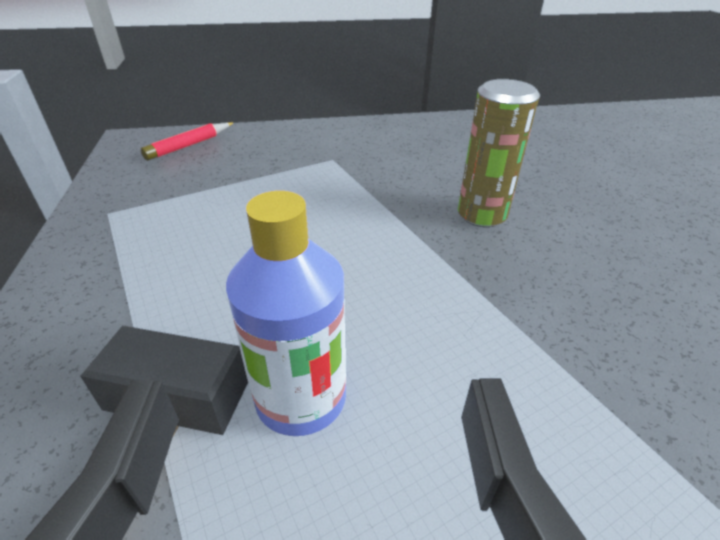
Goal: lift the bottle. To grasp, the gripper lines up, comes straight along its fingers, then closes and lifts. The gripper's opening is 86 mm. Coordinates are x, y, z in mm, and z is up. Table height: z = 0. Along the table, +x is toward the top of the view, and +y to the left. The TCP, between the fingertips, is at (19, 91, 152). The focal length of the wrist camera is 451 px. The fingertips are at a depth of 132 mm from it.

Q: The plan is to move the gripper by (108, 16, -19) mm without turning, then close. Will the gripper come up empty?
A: No.

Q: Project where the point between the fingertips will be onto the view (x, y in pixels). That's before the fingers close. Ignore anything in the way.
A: (304, 235)

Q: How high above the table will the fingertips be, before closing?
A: 133 mm
